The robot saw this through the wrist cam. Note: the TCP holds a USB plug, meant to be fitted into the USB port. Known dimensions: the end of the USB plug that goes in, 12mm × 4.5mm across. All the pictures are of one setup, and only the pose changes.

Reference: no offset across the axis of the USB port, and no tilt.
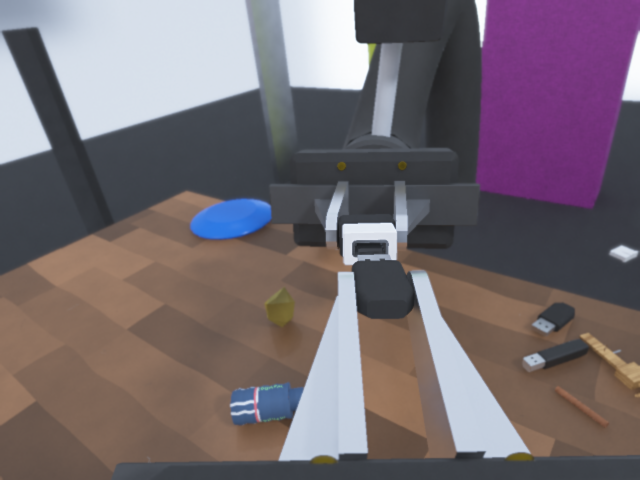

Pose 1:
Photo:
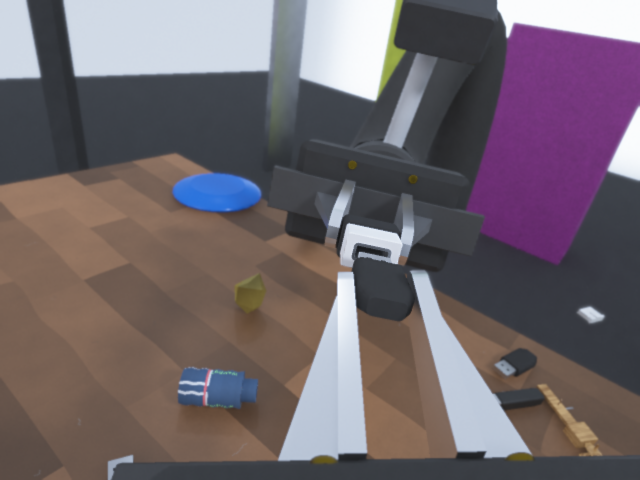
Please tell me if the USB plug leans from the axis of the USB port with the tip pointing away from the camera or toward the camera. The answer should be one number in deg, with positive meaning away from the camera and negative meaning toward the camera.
0

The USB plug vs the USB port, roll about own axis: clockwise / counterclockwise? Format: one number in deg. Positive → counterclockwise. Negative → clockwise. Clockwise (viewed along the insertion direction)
0

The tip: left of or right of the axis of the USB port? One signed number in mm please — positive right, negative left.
0.2

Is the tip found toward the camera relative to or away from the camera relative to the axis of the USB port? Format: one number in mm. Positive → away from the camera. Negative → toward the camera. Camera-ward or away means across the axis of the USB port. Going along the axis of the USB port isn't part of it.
0.2

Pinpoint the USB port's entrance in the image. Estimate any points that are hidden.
(371, 254)

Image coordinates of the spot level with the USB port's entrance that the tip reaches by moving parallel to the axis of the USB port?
(372, 255)

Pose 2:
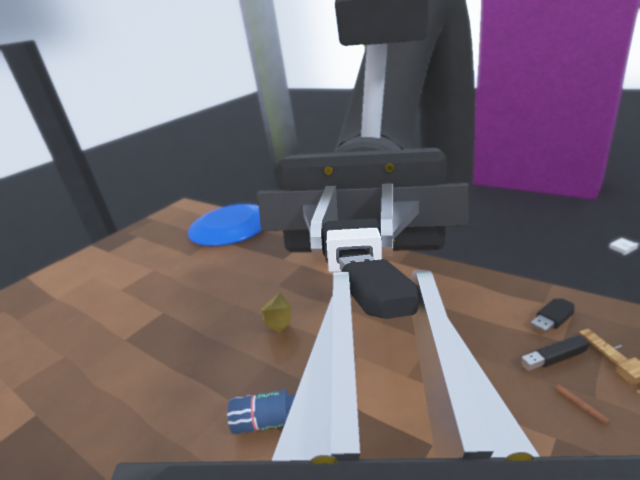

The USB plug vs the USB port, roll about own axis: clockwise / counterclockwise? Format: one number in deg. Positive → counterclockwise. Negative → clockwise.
-2

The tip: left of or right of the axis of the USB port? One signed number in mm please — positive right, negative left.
-0.3

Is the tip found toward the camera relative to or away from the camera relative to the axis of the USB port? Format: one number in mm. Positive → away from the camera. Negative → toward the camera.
-1.5

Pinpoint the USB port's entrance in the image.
(354, 254)

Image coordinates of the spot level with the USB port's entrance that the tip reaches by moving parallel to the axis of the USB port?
(353, 251)

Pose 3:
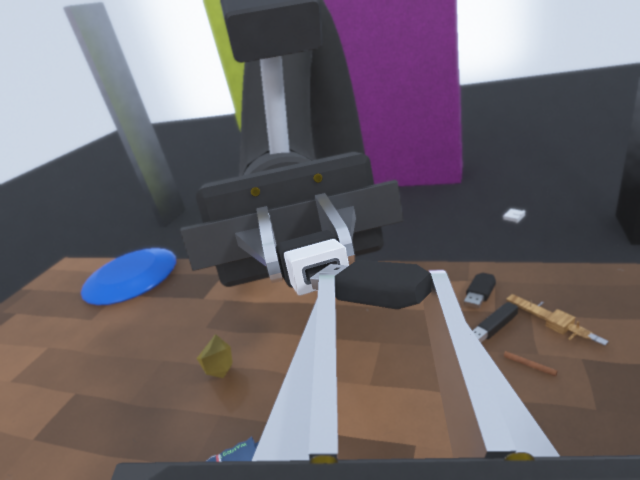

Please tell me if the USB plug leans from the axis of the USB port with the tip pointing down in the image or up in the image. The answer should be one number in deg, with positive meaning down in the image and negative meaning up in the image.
7

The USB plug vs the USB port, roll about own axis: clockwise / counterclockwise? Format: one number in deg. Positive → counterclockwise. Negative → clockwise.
2

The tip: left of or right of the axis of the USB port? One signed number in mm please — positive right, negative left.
-1.7

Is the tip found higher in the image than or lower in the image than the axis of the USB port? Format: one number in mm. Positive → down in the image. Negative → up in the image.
0.1

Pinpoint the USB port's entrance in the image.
(321, 271)

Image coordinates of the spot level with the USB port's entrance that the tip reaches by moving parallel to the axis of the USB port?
(317, 271)
